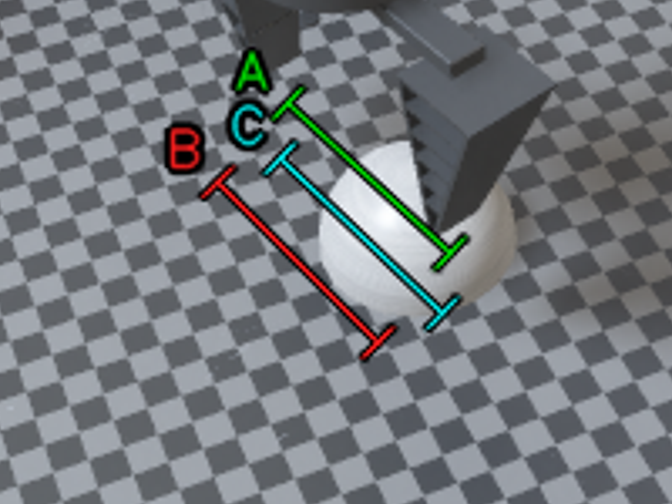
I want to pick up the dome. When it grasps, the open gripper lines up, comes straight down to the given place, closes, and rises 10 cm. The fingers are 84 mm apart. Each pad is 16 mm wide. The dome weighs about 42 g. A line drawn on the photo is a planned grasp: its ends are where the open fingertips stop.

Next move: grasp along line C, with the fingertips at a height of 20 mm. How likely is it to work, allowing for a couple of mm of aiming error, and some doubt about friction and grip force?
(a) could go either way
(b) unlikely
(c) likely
b
